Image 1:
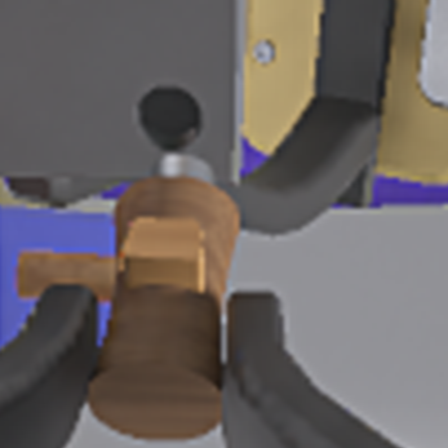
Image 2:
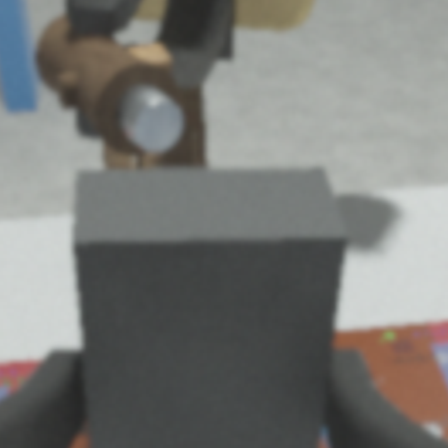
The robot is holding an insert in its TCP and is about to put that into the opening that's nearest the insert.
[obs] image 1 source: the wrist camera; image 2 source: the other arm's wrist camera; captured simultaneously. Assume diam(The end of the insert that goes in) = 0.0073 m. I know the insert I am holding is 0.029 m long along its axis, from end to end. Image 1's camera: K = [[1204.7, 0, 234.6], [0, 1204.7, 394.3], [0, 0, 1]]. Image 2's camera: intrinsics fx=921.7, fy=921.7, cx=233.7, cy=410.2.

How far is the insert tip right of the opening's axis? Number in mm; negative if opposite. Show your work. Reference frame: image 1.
Tip at x=181, y=177, opening at x=168, y=118
Gap along the axis ≈ 22.7 mm
Pushed straight in, it lands at x=193, y=111
Its miss has a component of 22.9 px right
Scale that way ≈ 8.09 px/mm
Offset = 22.9 / 8.09 = 2.8 mm
So: 2.8
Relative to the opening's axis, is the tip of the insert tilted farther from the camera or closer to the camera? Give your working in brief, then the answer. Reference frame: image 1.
If it were straight, the insert would be seen about 21° from end-on
It's seen about 46° from end-on
Its rear end leans 46 - 21 = 25° farther from the camera, so its tip points closer to the camera
So: Closer
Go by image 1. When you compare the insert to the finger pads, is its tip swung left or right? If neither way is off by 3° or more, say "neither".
neither
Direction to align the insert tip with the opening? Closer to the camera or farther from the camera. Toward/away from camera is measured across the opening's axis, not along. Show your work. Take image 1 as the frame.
Image 1: tip at x=181, y=177, opening at x=168, y=118
Image 2: tip at x=159, y=126, opening at x=156, y=235
Let g be the gap along the axis, d the offset away from image 1's camera, and s the offset to the right in image 1
s ≈ 2.8 mm
In image 1 it looks 5.7 mm out along the axis: 0.32 g + 0.95 d - 0.03 s = 5.7
In image 2 it looks 14.4 mm out along the axis: 0.52 g - 0.14 d + 0.84 s = 14.4
Solving: g = 22.7 mm, d = -1.6 mm
So: Farther
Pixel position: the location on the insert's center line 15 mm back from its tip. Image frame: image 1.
x=169, y=285
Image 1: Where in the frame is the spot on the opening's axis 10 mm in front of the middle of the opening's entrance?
x=162, y=146
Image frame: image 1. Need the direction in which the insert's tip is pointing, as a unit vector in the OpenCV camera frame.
[0.06, -0.83, 0.56]
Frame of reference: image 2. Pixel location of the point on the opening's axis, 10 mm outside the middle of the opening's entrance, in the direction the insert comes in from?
x=154, y=193
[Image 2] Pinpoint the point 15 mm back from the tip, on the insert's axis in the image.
x=113, y=88
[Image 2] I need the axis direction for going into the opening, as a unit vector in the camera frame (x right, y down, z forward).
[0.09, 0.67, -0.74]
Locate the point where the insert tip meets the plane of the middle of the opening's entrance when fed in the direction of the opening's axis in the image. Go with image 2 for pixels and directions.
x=164, y=211
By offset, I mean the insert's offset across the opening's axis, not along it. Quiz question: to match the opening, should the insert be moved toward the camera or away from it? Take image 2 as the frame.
Away from it
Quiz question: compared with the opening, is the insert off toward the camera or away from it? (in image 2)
Toward it
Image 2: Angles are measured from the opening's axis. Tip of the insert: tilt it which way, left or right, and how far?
25° to the left
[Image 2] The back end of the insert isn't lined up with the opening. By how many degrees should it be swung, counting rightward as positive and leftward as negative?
+25°
